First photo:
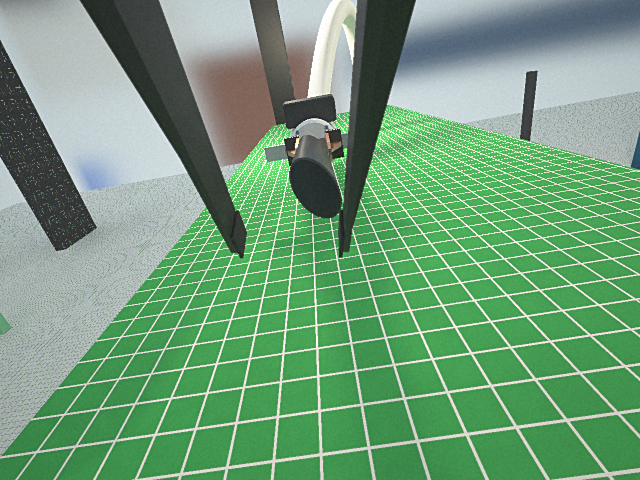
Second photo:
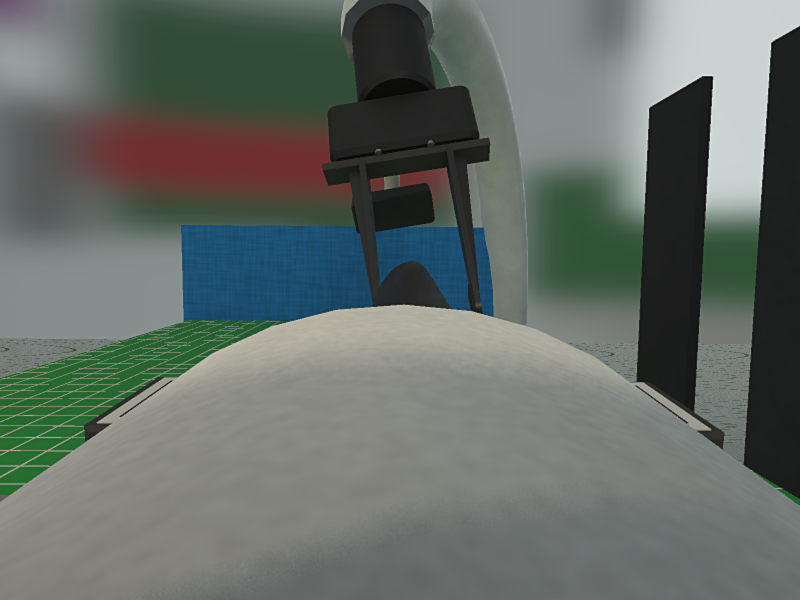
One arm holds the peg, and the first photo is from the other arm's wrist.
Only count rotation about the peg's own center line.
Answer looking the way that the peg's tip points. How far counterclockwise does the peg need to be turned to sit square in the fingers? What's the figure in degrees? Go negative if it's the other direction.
+25
